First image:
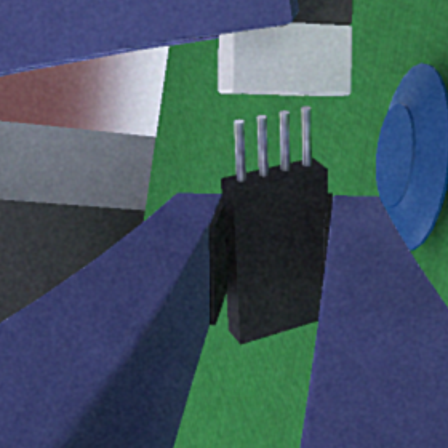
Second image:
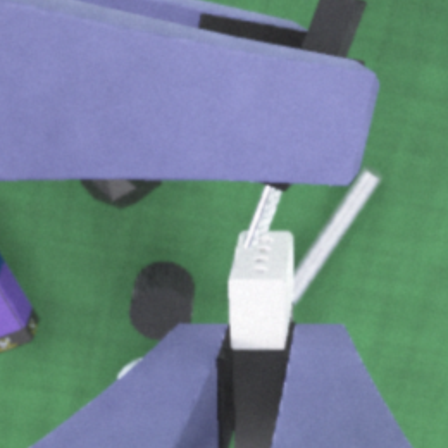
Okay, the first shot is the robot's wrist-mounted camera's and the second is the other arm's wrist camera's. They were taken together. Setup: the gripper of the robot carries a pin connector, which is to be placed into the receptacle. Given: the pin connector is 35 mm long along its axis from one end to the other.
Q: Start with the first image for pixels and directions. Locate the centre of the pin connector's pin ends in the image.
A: x=273, y=114

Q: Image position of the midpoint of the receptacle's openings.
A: x=284, y=94

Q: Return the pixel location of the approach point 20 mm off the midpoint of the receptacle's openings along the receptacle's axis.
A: x=282, y=233

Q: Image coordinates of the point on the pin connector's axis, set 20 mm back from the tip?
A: x=276, y=239

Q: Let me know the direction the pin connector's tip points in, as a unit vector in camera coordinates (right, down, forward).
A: [0.02, -0.93, -0.37]

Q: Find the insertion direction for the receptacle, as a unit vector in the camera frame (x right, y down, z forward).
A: [0.01, -1.00, 0.01]

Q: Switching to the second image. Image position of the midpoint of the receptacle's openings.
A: x=261, y=254

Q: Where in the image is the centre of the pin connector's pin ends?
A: x=254, y=239

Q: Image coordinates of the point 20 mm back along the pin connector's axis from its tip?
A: x=306, y=102

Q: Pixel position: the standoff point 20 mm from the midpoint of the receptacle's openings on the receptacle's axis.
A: x=258, y=114

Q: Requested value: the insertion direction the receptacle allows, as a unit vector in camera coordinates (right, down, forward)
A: [-0.03, 0.92, 0.38]

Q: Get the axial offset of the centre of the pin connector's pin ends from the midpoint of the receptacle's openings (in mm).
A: 3.0

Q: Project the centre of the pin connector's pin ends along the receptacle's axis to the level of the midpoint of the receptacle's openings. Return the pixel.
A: x=254, y=259

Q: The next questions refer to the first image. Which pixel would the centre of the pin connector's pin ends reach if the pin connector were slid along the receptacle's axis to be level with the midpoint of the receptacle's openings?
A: x=273, y=93

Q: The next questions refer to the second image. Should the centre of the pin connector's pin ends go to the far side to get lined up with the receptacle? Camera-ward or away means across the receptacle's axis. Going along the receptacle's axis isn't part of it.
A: yes

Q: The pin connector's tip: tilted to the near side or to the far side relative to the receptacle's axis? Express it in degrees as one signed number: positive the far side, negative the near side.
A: -8

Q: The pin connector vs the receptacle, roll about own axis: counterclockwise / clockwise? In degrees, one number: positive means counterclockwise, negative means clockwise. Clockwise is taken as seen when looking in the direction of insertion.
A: -8

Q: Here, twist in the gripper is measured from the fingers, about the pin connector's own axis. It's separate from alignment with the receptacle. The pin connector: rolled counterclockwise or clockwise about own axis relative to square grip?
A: clockwise

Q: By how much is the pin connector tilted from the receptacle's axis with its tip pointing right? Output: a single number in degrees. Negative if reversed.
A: -21

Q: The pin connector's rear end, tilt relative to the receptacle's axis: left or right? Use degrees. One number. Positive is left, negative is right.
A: -21
